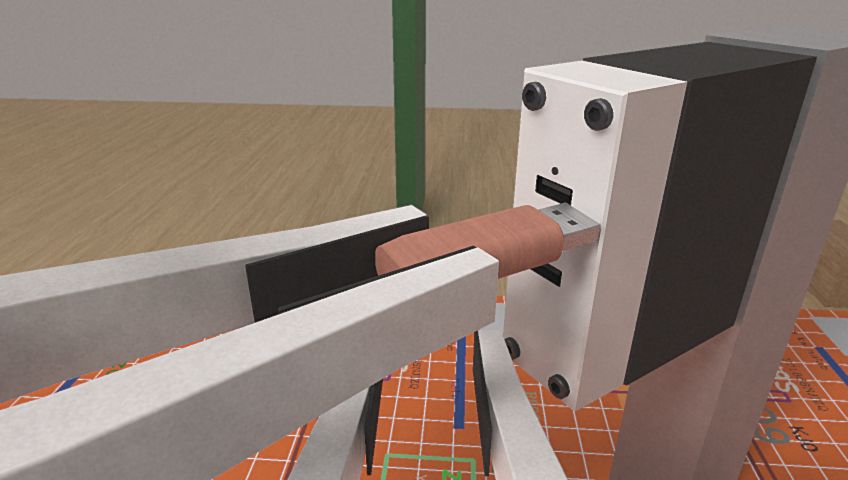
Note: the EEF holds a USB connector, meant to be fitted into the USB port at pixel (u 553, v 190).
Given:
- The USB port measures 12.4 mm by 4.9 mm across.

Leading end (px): x=581, y=221
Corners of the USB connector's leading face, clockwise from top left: x=565, y=201, x=601, y=224, x=597, y=241, x=562, y=218
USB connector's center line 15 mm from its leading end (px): x=531, y=234
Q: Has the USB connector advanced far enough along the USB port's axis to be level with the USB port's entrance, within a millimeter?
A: Yes
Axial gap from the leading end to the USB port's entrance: 1 mm
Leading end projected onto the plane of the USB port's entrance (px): x=582, y=220
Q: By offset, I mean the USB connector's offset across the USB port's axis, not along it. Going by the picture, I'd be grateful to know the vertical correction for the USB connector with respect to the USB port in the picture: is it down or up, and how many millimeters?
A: Up, 9 mm
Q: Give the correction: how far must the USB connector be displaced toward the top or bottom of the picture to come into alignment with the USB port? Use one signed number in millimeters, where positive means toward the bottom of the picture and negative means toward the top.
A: -9 mm
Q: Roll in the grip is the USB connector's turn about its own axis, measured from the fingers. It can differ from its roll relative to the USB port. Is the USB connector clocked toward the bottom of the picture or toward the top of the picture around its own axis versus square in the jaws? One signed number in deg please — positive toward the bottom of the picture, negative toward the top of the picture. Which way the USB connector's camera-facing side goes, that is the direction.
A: 5
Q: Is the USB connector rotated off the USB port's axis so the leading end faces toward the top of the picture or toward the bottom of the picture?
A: Down
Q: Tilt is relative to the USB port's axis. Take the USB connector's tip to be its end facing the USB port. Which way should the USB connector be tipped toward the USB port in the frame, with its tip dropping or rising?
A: rising
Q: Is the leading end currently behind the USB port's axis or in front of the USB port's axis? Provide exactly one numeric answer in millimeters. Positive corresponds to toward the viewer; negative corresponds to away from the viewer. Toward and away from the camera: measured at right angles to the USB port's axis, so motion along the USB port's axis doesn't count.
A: 7
